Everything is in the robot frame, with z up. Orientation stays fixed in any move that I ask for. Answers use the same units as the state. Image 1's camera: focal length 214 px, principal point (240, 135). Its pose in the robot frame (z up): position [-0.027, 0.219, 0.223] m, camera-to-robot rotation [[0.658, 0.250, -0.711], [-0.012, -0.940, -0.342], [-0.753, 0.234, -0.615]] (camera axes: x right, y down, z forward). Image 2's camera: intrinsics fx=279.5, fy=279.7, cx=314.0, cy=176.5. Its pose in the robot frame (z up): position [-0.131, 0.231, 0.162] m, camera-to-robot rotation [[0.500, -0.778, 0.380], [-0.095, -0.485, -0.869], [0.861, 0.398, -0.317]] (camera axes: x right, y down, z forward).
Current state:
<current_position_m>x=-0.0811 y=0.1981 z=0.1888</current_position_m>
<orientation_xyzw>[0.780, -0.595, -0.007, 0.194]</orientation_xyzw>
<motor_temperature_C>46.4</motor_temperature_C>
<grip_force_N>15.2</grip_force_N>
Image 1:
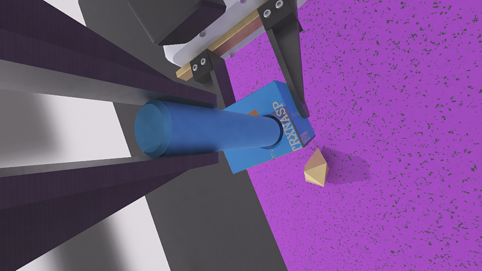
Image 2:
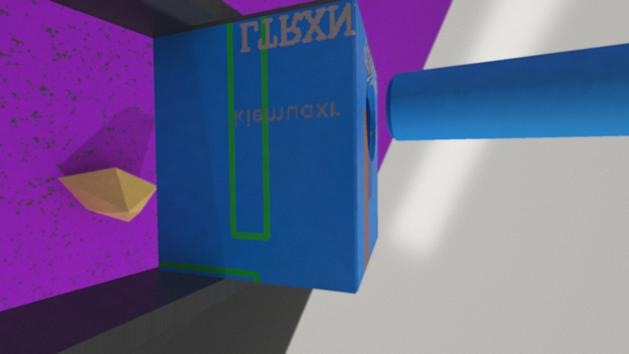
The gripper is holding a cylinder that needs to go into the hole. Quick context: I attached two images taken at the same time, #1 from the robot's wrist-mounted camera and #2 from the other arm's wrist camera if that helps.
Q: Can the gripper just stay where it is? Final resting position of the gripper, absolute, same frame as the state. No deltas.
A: x=-0.0811 y=0.1981 z=0.1888

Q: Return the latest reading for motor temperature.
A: 46.4 C
